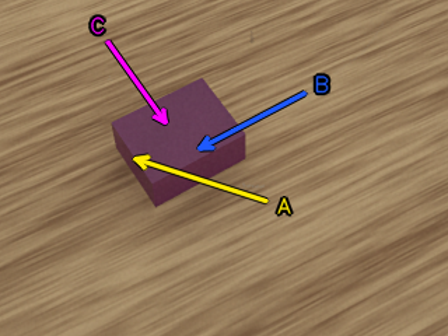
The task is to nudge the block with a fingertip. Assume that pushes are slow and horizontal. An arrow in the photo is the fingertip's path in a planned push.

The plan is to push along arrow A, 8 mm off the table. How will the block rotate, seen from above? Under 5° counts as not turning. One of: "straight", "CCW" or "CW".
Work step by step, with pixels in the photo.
The push goes from (265, 200) to (135, 158).
In the photo, it goes mostly left.
The center of mass is at (179, 141).
The push's line passes below the center of mass.
Pushing left, below the center of mass, turns it clockwise.
Answer: CW
